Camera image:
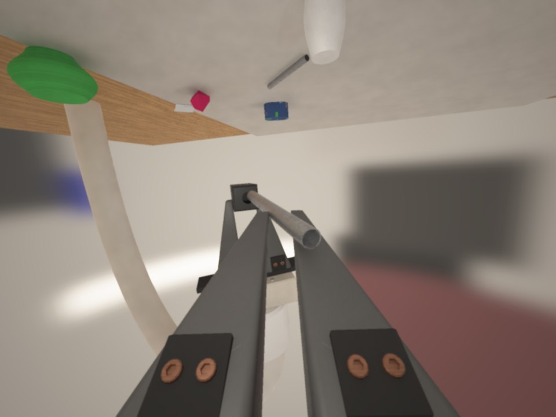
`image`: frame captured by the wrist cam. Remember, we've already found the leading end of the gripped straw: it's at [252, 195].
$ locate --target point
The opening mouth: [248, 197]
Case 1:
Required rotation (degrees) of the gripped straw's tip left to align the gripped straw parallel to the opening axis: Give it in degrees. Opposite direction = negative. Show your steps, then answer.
Tip at [252, 195]
50 mm back along its center line: [270, 208]
If it were straight, that would be at [262, 201]
The difference has a component of 8.1 px right
At about 1.6 px/mm, that's 8.1 / 1.6 = 5.1 mm
Its tail end leans asin(5.1 / 50) = 6° that way, so its tip points left
Final answer: -6
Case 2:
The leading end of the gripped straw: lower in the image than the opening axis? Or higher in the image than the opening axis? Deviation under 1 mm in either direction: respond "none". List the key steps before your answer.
Tip at [252, 195], opening at [248, 197]
Gap along the axis ≈ 19.9 mm
Pushed straight in, it lands at [249, 194]
Its miss has a component of 3.6 px up in the image
Scale that way ≈ 1.08 px/mm
Offset = 3.6 / 1.08 = 3.3 mm
Final answer: Higher
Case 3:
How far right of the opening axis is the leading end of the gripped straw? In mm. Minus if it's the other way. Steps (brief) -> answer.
Tip at [252, 195], opening at [248, 197]
Gap along the axis ≈ 19.9 mm
Pushed straight in, it lands at [249, 194]
Its miss has a component of 1.6 px right
Scale that way ≈ 1.08 px/mm
Offset = 1.6 / 1.08 = 1.5 mm
Final answer: +1.5
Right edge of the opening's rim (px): [254, 197]
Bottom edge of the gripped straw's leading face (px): [252, 200]
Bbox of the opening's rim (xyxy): [241, 191, 254, 203]
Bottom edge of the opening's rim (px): [248, 203]
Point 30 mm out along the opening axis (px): [251, 201]
